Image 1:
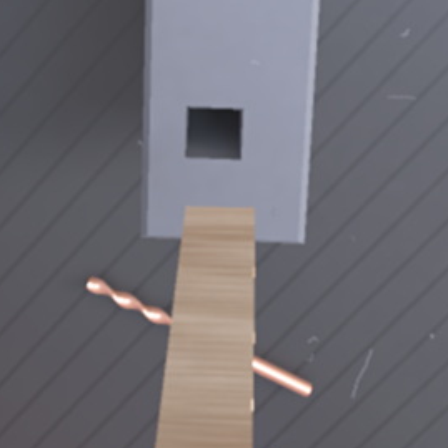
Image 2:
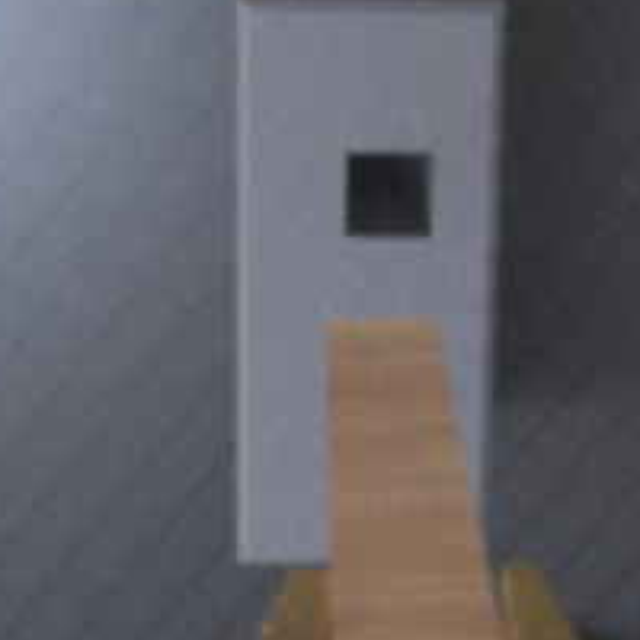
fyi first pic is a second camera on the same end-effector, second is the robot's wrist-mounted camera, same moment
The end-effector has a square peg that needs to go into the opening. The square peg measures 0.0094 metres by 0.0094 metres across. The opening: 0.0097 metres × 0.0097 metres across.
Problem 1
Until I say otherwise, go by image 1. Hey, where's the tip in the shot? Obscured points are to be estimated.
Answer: x=220, y=236
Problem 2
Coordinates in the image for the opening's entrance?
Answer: x=213, y=133
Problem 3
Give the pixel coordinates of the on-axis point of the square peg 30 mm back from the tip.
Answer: x=210, y=387
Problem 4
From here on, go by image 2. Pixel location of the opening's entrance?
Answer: x=389, y=195
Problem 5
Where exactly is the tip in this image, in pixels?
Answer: x=381, y=368
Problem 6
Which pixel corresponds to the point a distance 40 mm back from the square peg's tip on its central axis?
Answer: x=407, y=622
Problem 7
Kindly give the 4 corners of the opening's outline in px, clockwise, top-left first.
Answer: x=345, y=151, x=434, y=152, x=432, y=238, x=344, y=237
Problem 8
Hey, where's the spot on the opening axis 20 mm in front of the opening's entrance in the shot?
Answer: x=392, y=248
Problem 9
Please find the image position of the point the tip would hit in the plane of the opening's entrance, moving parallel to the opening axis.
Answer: x=377, y=240
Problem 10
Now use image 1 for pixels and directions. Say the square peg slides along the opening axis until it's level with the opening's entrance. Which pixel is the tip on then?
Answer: x=222, y=105
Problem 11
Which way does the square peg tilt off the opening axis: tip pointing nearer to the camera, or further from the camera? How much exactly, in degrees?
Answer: further, 1°
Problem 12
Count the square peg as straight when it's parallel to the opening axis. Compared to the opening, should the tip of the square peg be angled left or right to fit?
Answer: Left.
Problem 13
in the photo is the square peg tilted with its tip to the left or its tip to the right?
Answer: right
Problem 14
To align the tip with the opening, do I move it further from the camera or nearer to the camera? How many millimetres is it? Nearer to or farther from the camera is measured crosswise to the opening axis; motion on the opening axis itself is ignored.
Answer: further, 5.2 mm
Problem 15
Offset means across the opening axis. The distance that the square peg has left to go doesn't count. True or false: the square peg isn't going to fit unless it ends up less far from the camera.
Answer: False
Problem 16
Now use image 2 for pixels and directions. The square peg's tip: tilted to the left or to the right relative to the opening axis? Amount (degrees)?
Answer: left, 2°
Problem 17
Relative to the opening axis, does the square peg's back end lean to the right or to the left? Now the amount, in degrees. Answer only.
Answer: right, 2°
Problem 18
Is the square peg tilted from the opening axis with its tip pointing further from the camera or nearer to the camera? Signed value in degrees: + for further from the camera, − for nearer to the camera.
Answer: -1
